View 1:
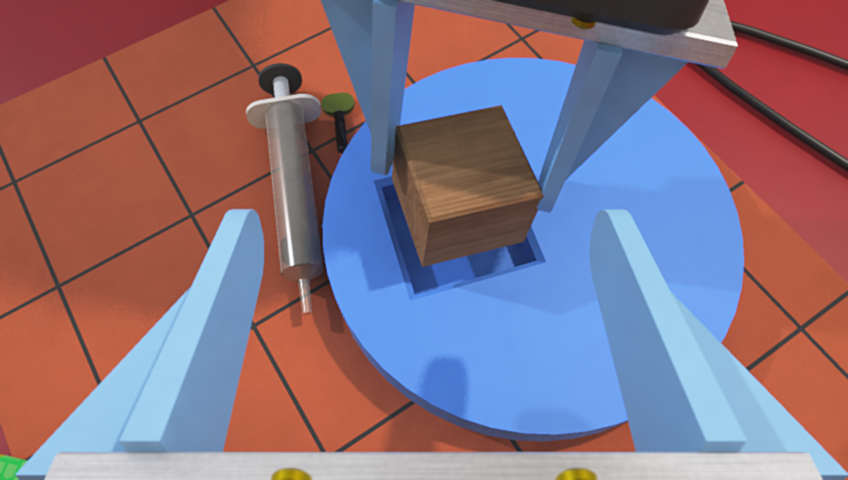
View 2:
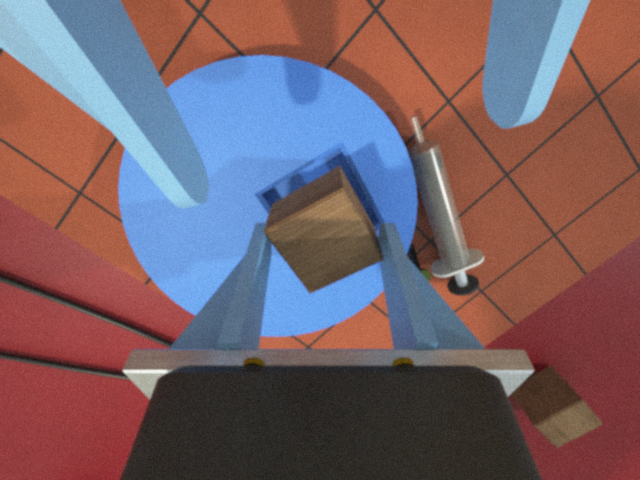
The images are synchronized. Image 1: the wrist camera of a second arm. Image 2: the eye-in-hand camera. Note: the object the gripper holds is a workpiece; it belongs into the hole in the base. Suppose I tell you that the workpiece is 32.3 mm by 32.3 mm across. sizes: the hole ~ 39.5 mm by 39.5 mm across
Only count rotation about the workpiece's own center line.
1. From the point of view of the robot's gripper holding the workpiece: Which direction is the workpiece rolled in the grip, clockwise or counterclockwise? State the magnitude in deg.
Counterclockwise, 30 degrees
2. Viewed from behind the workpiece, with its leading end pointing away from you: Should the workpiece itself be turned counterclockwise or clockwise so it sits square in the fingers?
Clockwise
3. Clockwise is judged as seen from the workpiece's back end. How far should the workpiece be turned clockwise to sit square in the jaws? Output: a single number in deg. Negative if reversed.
30
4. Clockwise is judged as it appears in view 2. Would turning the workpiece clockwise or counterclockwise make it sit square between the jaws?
Clockwise
